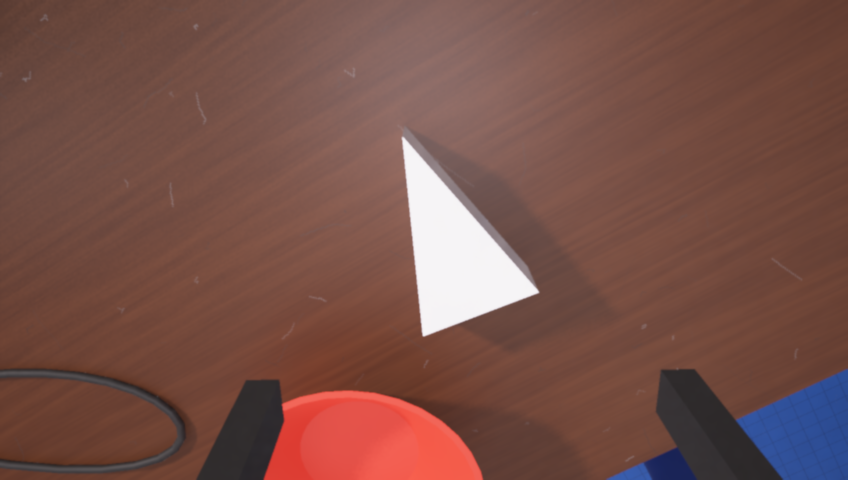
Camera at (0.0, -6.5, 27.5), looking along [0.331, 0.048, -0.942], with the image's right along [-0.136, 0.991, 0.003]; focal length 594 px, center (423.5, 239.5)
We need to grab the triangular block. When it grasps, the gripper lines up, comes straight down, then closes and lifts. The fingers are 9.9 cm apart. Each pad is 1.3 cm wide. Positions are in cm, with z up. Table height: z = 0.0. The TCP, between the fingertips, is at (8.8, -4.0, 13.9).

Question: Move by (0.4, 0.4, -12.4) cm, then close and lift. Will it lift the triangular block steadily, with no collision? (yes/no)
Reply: yes

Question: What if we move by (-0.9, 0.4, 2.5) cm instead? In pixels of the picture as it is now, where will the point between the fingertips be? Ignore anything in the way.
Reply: (502, 424)

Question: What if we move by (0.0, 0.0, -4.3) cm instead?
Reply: (459, 317)

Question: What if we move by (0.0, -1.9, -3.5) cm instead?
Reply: (401, 321)
